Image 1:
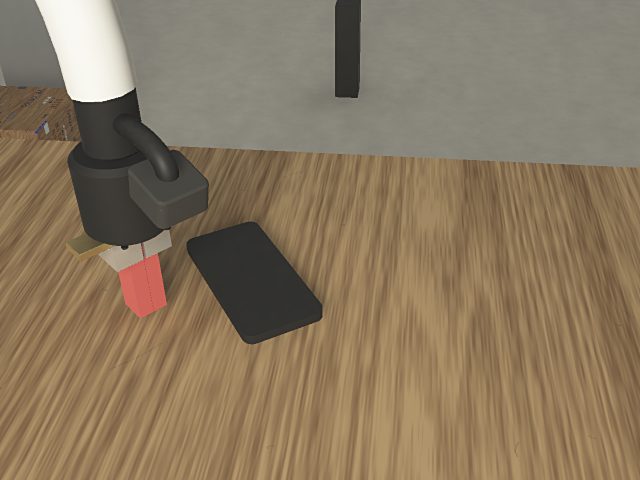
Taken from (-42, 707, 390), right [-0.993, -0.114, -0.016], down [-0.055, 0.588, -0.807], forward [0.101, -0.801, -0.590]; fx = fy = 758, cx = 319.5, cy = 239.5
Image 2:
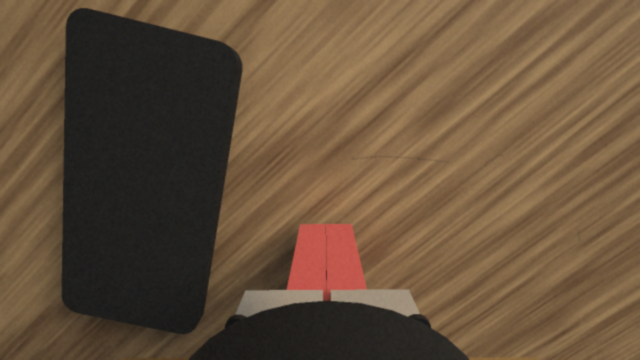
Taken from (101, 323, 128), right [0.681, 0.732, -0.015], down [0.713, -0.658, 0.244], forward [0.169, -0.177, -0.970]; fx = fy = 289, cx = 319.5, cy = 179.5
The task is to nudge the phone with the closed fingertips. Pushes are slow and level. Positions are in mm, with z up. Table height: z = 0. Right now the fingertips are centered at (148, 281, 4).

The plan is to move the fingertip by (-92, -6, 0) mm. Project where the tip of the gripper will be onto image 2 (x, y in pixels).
(167, 106)

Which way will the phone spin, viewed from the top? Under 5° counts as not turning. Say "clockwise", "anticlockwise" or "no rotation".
anticlockwise

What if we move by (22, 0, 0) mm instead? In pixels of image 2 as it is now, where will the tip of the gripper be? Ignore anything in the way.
(357, 277)
